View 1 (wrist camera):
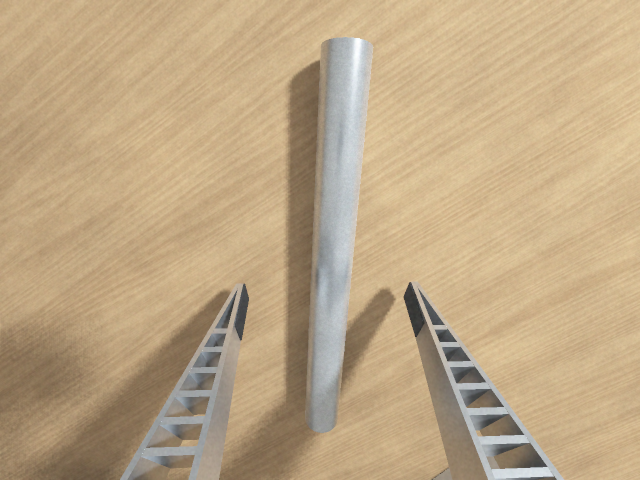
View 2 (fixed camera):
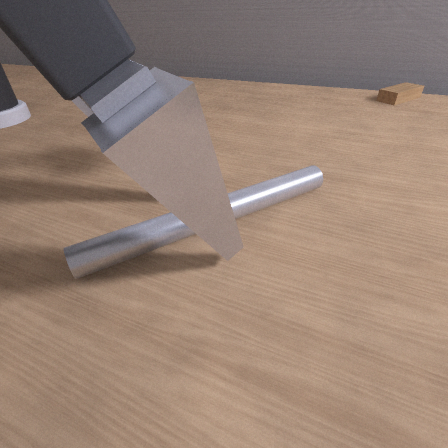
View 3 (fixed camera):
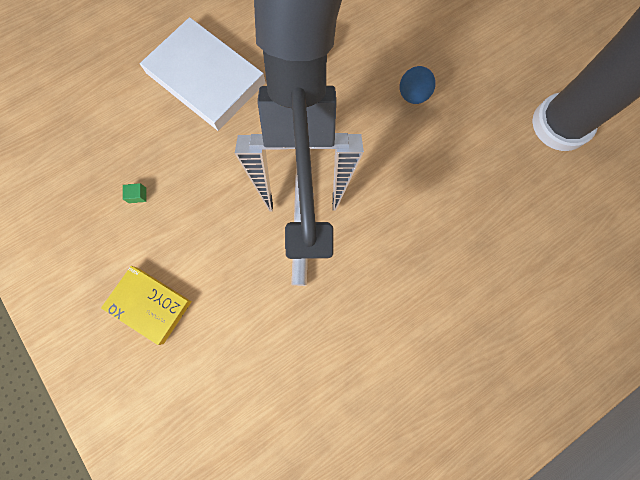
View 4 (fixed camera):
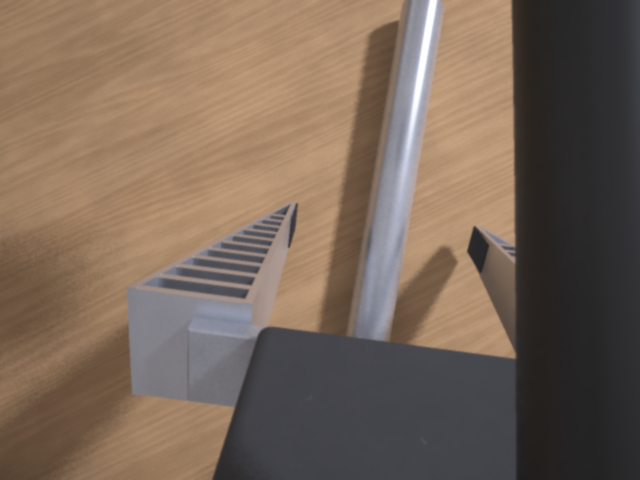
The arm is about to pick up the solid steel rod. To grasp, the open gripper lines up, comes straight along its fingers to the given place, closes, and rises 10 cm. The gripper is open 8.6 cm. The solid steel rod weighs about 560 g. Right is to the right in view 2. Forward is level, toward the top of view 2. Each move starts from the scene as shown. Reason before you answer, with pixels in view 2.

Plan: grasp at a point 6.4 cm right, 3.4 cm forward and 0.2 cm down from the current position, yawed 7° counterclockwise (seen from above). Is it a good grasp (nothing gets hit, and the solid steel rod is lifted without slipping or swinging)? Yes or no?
Open fingertips: (244, 174) and (321, 215)
Their height above the table: 0.8 cm
Way in: clear.
The fingers overlap it by 1.8 cm from their tips.
Width at the pads: 2.3 cm
Once gripped, the pads press on it about 10° from head-on.
Weight: about 560 g
Center of mass: (213, 212)
That's more twist than the pads can resist.
Answer: No

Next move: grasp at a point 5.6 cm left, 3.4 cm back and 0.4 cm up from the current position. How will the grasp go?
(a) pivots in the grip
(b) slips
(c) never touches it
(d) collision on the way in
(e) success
Open fingertips: (95, 213) and (131, 289)
Their height above the table: 1.3 cm
Way in: clear.
The fingers overlap it by 1.2 cm from their tips.
Width at the pads: 2.0 cm
Once gripped, the pads press on it head-on.
Weight: about 560 g
Center of mass: (213, 212)
That's more twist than the pads can resist.
Answer: a

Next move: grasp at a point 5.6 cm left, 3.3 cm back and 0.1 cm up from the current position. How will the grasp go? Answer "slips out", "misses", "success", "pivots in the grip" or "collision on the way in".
Open fingertips: (97, 215) and (133, 291)
Their height above the table: 1.1 cm
Way in: clear.
The fingers overlap it by 1.5 cm from their tips.
Width at the pads: 2.0 cm
Once gripped, the pads press on it head-on.
Weight: about 560 g
Center of mass: (213, 212)
That's more twist than the pads can resist.
Answer: pivots in the grip

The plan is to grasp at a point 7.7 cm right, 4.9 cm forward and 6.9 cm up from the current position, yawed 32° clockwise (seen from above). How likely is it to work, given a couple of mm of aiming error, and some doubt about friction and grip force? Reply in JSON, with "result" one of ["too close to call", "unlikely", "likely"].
Open fingertips: (292, 84) and (318, 117)
Their height above the table: 7.9 cm
Way in: clear.
Between the pads: nothing. They close 6.1 cm short of it.
Answer: {"result": "unlikely"}

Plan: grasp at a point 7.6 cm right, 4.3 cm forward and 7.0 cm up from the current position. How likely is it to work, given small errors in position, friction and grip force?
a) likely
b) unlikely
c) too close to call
Open fingertips: (264, 88) and (352, 115)
Their height above the table: 8.0 cm
Way in: clear.
Between the pads: nothing. They close 6.1 cm short of it.
Answer: b
